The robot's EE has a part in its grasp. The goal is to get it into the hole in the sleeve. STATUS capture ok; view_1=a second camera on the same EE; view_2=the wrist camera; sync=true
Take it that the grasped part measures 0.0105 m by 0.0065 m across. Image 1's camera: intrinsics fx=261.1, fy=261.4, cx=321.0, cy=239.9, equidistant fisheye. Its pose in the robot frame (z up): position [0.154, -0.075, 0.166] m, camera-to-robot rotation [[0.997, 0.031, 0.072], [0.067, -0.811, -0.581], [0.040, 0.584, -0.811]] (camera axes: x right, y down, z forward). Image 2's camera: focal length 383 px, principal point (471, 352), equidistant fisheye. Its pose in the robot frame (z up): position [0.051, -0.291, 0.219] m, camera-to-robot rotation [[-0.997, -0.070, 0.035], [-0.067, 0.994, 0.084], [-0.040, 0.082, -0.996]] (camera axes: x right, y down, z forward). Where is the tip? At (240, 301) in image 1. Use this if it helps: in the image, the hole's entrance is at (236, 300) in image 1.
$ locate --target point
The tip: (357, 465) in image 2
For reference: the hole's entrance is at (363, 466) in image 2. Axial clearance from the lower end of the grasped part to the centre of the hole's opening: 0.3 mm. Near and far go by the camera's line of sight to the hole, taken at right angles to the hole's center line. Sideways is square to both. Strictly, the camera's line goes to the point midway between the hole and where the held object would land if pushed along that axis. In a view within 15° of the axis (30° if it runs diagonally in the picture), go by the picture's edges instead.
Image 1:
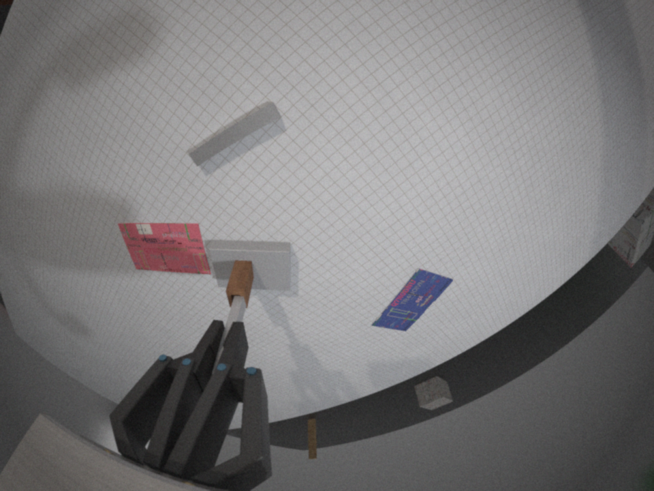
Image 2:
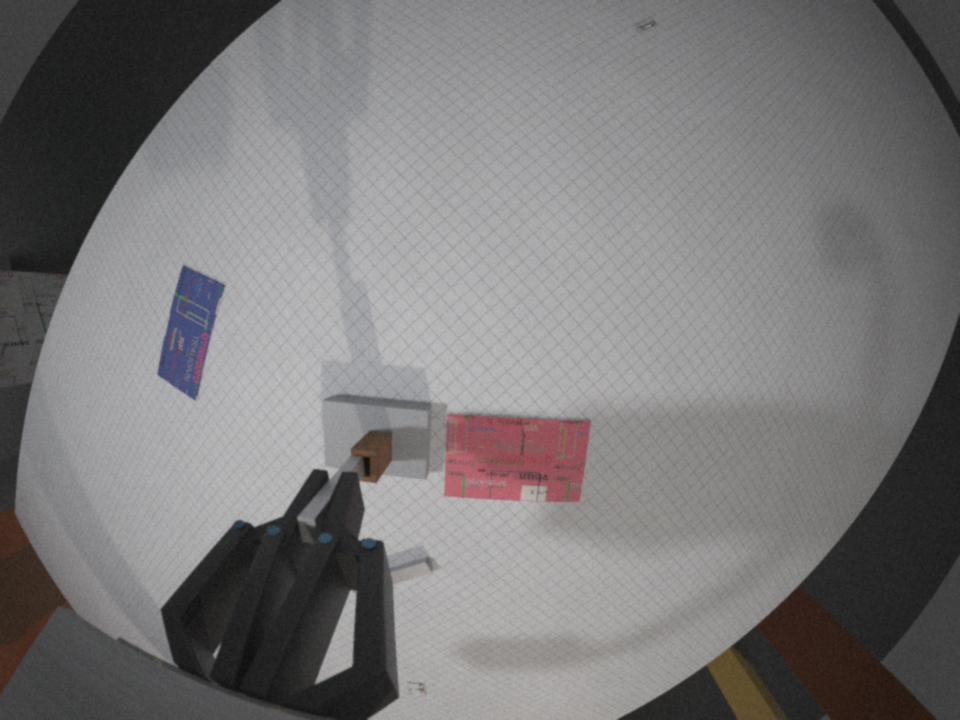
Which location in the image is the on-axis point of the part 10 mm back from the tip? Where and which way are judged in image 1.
(237, 311)

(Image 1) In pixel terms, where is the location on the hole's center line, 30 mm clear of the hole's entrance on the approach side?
(228, 335)

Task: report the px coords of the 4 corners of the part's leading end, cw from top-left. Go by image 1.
(234, 295), (243, 296), (246, 306), (237, 305)

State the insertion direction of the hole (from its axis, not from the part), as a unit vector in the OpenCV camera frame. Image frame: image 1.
[-0.04, -0.58, 0.81]

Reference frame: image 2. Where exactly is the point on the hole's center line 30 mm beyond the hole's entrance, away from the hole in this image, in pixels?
(342, 491)

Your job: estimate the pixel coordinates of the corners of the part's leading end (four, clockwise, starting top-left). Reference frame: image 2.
(350, 455), (362, 456), (364, 475), (352, 474)

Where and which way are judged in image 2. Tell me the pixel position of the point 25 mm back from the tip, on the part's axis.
(342, 485)

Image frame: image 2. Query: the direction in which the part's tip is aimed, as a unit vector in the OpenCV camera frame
[0.00, -0.09, 1.00]

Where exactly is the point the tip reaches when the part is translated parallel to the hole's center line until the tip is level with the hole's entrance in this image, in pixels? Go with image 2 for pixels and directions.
(357, 465)

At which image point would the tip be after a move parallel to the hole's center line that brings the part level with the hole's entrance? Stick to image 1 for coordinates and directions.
(240, 300)

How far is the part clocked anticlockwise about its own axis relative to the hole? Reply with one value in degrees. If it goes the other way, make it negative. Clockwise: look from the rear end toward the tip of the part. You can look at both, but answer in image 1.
4

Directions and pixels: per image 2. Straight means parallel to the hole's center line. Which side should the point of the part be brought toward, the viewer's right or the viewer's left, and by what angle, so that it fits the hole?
The viewer's right, 2°

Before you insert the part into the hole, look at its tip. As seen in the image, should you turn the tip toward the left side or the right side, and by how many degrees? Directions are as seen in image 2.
The right side, 2 degrees
